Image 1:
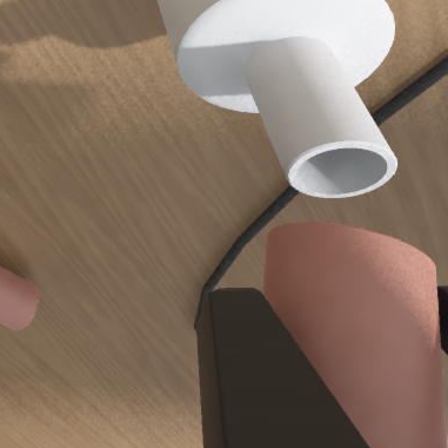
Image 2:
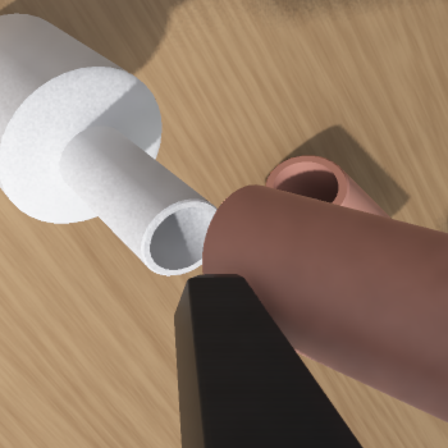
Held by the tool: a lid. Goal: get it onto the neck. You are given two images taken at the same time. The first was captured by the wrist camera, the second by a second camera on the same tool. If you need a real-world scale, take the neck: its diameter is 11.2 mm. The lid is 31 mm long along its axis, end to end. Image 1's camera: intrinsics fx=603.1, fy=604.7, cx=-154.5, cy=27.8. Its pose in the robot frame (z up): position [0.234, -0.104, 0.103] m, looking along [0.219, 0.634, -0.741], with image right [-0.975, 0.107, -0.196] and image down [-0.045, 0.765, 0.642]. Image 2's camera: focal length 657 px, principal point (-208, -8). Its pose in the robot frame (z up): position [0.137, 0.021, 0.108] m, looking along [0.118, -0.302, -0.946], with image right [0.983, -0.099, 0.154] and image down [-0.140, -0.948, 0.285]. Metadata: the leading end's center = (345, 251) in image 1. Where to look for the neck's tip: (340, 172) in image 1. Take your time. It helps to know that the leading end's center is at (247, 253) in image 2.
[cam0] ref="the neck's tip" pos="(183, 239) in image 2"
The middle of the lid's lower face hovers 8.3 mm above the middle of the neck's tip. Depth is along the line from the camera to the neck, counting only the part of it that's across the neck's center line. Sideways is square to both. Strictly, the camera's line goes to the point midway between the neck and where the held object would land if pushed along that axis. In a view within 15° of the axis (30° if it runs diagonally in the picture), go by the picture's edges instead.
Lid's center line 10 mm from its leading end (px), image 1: (344, 338)
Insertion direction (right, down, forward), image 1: [0.20, -0.64, 0.74]
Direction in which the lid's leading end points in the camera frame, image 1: [0.40, -0.78, 0.48]
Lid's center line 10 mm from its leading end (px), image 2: (353, 290)
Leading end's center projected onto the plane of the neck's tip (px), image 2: (193, 208)
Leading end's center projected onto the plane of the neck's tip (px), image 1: (318, 191)
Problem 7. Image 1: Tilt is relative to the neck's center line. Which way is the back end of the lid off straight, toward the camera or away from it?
Away from the camera, by 5°.
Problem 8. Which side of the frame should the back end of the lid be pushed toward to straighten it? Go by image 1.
Right
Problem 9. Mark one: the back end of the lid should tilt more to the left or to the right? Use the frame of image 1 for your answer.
right
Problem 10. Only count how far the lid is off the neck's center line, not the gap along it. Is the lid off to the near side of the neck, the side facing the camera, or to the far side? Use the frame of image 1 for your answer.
far
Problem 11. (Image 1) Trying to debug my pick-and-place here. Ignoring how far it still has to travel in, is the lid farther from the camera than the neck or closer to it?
Farther
